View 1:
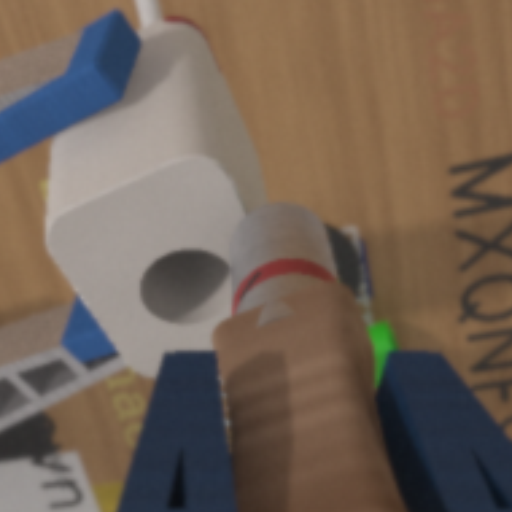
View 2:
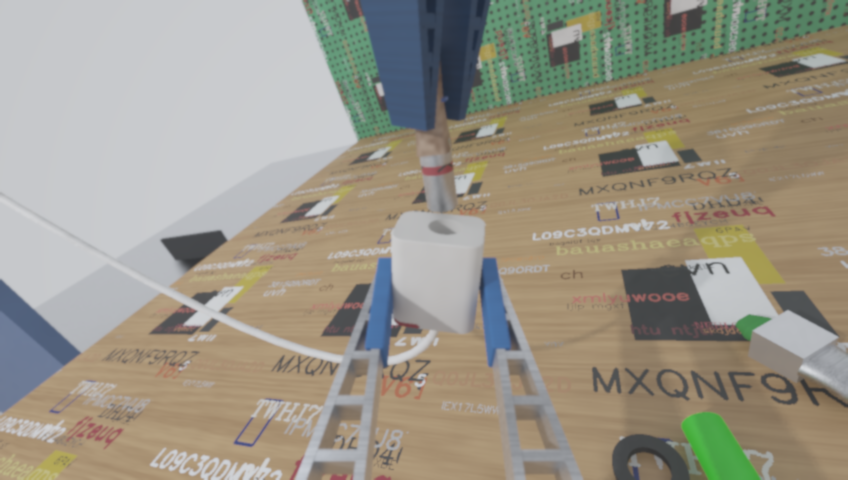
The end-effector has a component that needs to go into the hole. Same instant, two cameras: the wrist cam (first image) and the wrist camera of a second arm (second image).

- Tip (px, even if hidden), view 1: (278, 245)
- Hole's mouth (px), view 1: (187, 288)
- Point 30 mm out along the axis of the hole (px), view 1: (207, 485)
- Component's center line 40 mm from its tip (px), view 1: (314, 489)
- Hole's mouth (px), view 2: (445, 226)
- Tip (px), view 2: (442, 206)
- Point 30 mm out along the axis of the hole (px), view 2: (450, 135)
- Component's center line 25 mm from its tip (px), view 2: (432, 136)
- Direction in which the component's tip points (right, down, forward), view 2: [0.14, 0.87, 0.46]
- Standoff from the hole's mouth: 2.0 mm
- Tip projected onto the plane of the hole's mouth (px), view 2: (442, 211)
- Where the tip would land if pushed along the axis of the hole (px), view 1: (275, 235)

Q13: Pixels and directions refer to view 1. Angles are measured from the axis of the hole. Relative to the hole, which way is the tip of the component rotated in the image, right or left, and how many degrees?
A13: Right, 3 degrees

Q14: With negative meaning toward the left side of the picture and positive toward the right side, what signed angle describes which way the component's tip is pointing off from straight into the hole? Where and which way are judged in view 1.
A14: +3°

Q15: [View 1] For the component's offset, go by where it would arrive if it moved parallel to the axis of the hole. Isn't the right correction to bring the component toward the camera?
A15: No

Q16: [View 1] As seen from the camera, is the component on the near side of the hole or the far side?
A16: near

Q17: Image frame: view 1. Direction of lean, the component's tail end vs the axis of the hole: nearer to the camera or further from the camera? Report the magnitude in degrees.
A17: Nearer, 10 degrees

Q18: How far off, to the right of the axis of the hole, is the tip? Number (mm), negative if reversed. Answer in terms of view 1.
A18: +11.1
